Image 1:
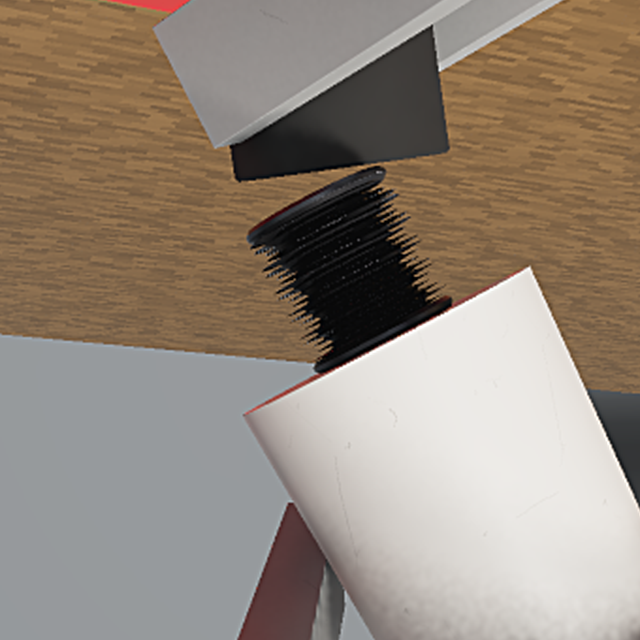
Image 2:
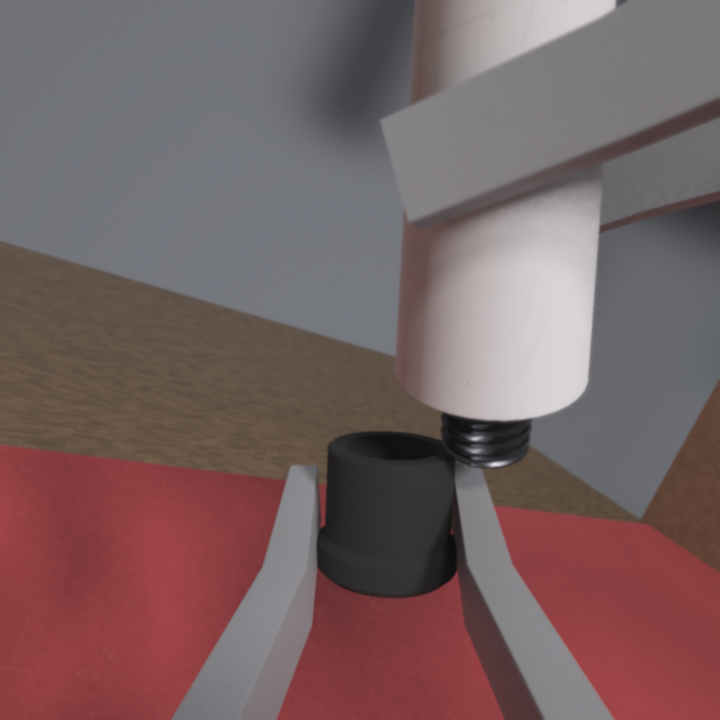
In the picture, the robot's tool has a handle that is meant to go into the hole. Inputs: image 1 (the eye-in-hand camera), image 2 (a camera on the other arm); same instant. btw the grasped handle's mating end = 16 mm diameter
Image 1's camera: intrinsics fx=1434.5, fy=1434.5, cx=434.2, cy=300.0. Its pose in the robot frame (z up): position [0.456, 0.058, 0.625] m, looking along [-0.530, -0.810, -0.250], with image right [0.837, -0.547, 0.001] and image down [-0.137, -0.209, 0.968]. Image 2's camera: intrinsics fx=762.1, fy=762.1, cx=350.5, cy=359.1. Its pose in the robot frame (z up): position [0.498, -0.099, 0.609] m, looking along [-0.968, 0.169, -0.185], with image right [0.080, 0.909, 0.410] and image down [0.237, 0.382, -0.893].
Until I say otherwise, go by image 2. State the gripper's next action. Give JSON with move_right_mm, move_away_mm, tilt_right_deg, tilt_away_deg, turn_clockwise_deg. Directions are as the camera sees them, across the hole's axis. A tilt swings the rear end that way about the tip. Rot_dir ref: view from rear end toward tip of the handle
{"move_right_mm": -16.7, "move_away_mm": 3.3, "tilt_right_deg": 2, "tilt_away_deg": 20, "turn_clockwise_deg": 0}
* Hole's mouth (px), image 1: (343, 167)
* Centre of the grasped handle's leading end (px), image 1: (313, 199)
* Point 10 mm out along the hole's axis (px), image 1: (356, 257)
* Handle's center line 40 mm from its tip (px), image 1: (499, 558)
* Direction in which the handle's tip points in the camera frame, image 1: [-0.46, -0.89, -0.01]
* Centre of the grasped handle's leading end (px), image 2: (484, 444)
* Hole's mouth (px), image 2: (391, 446)
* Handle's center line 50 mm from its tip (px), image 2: (502, 163)
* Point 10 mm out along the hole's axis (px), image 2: (394, 394)
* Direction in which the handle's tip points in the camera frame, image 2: [0.03, 0.87, 0.48]
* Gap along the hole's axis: 3 mm
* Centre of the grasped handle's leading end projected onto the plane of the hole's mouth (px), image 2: (483, 458)
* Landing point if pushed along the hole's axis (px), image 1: (309, 173)
